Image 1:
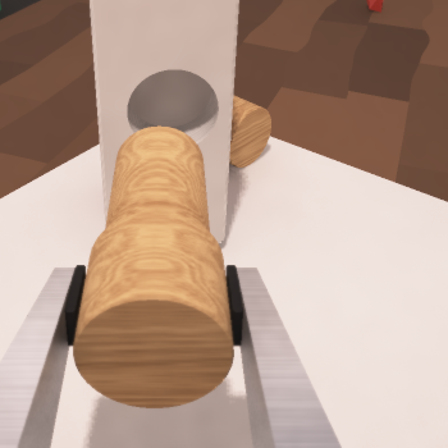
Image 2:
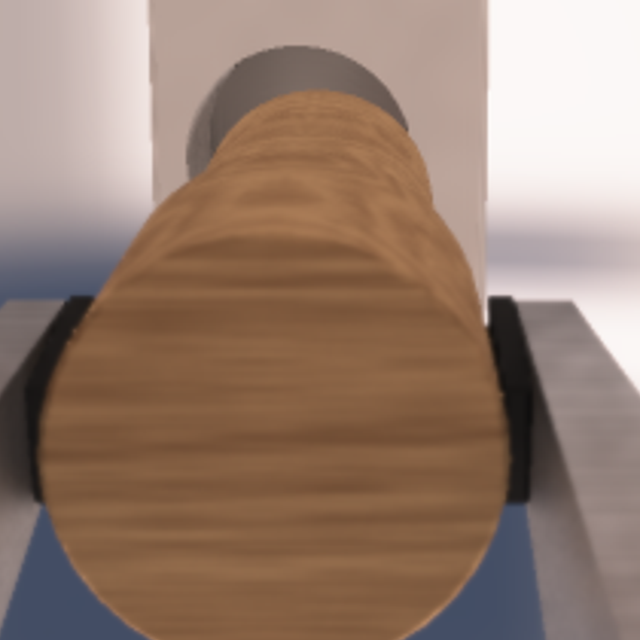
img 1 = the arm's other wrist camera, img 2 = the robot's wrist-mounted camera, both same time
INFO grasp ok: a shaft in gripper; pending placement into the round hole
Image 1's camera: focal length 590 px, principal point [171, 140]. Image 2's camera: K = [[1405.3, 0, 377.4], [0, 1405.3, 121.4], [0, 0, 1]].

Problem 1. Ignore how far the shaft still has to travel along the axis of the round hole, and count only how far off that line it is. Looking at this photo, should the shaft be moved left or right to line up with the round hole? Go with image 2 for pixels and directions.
It should be moved left.
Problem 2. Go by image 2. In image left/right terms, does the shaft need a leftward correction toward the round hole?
Yes
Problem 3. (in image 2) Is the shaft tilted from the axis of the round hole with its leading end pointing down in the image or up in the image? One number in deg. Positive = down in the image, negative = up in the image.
-1
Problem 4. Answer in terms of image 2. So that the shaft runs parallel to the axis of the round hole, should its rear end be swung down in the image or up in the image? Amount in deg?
Up, 1 deg
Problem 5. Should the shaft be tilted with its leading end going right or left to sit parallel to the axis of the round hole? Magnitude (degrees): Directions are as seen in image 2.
Right, 4 deg
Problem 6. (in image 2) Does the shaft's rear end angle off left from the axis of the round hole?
No
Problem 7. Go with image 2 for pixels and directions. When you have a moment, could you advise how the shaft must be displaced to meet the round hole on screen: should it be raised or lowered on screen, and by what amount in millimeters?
Lowered, 1.3 mm
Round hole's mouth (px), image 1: [173, 111]
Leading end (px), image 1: [159, 165]
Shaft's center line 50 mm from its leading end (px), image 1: [156, 271]
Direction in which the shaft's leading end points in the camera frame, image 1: [0.00, -0.49, 0.87]
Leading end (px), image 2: [318, 201]
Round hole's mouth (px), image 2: [298, 159]
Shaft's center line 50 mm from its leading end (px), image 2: [295, 337]
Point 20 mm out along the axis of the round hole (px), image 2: [279, 187]
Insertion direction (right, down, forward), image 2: [0.07, -0.16, 0.98]
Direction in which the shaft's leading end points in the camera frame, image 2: [0.00, -0.19, 0.98]
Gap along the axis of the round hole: 33.7 mm
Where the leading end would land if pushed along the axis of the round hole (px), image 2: [344, 151]
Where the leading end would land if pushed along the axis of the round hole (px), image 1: [154, 115]
